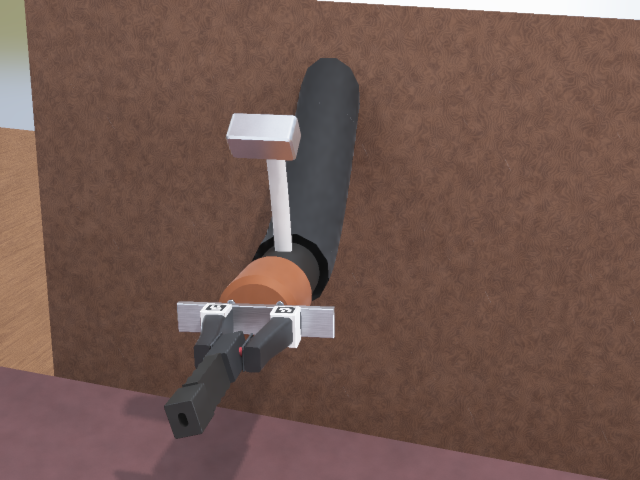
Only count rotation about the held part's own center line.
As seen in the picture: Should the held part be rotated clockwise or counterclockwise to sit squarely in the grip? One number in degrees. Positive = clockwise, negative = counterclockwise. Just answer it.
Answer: 15
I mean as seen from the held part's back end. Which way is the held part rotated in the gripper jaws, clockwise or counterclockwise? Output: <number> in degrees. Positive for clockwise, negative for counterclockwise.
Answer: 15
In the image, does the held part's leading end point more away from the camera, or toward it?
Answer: Toward
